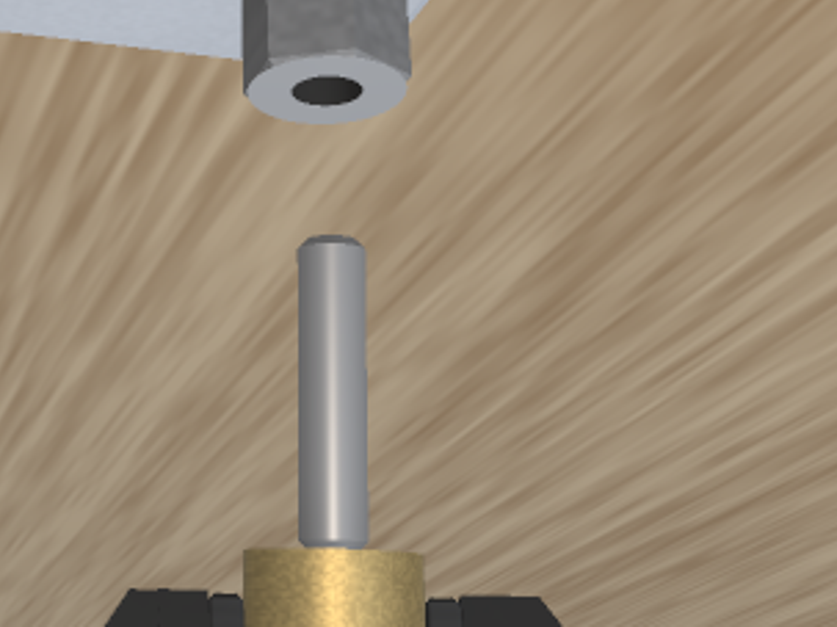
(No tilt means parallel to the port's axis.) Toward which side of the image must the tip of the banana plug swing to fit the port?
Left
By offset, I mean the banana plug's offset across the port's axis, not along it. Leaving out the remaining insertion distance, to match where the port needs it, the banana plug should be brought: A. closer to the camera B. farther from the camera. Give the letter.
B
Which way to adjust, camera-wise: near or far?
Far.
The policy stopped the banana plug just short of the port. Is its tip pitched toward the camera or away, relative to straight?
Its tip is pitched toward the camera.
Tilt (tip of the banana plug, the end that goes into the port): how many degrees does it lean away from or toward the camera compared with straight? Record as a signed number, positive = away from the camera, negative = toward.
-10.8°
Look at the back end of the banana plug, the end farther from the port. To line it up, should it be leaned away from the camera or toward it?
Toward it
